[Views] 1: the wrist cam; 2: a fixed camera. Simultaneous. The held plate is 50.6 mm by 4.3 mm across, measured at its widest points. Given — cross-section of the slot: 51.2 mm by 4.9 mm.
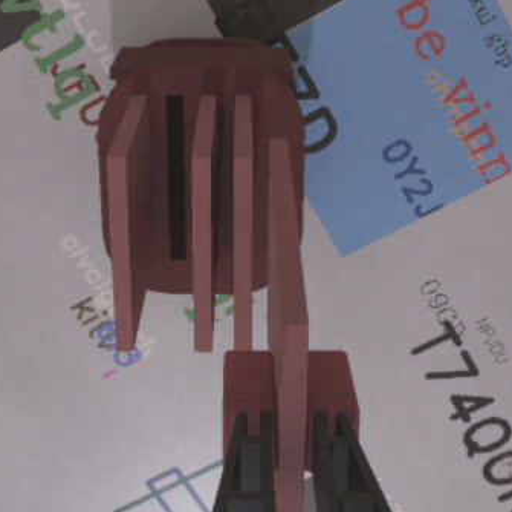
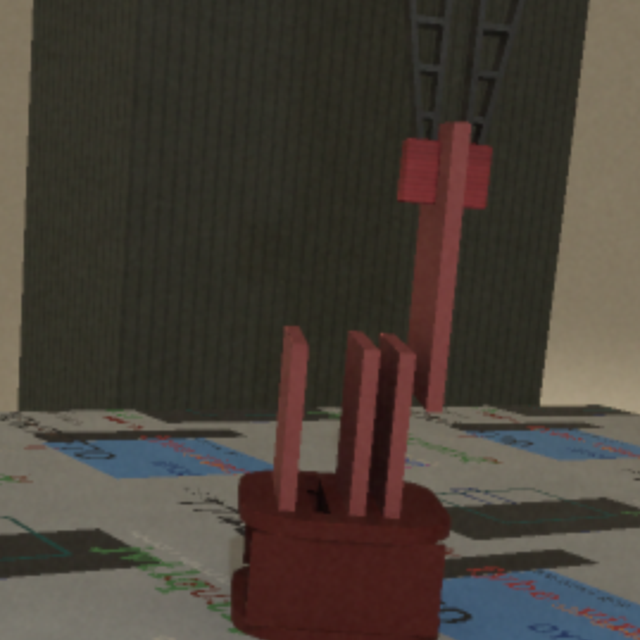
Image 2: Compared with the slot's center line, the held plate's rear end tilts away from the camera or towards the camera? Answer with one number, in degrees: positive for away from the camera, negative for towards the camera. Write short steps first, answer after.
If it were straight, the held plate would be seen about 82° from end-on
It's seen about 81° from end-on
Its rear end leans 82 - 81 = 1° towards the camera, so its leading end points away from the camera
Answer: -1
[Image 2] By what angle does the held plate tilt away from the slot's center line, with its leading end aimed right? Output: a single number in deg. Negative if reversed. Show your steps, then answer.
Leading end at (421, 397)
50 mm back along its center line: (439, 217)
If it were straight, that would be at (440, 217)
The difference has a component of 1.4 px left
At about 3.62 px/mm, that's 1.4 / 3.62 = 0.4 mm
Its rear end leans asin(0.4 / 50) = 0° that way
Answer: 0
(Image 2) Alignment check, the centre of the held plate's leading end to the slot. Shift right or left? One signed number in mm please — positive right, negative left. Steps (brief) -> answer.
Leading end at (421, 397), slot at (316, 493)
Gap along the axis ≈ 30.3 mm
Pushed straight in, it lands at (411, 500)
Its miss has a component of 95.2 px right
Scale that way ≈ 3.46 px/mm
Offset = 95.2 / 3.46 = 27.5 mm
Answer: -27.5
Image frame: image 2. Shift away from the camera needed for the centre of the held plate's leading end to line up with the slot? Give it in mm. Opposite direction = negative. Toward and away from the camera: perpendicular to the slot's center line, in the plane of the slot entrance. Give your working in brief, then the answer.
Image 2: leading end at (421, 397), slot at (316, 493)
Image 1: leading end at (276, 232), slot at (176, 180)
Let g be the gap along the axis, d the offset away from image 2's camera, and s the offset to the right in image 2
s ≈ 27.5 mm
In image 2 it looks 29.9 mm out along the axis: 0.98 g + 0.2 d - 0.01 s = 29.9
In image 1 it looks 8.3 mm out along the axis: 0.41 g - 0.91 d - 0.07 s = 8.3
Solving: g = 30.3 mm, d = 2.4 mm
Answer: -2.4
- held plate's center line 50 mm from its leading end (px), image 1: (285, 360)
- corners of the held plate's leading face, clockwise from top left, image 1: (269, 138), (287, 138), (283, 319), (266, 319)
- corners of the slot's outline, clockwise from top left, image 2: (303, 475), (319, 476), (330, 513), (312, 512)
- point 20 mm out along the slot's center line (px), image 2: (322, 425)
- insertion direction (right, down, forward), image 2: [-0.09, 0.97, 0.23]
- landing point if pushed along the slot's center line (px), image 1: (272, 183)
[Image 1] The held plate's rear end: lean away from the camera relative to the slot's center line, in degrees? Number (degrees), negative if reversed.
1
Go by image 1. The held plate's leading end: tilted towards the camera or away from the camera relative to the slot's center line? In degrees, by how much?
towards, 1°
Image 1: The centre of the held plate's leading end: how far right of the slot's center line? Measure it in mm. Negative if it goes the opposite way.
27.6
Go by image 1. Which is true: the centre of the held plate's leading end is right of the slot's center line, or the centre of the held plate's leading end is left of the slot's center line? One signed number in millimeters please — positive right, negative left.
27.6
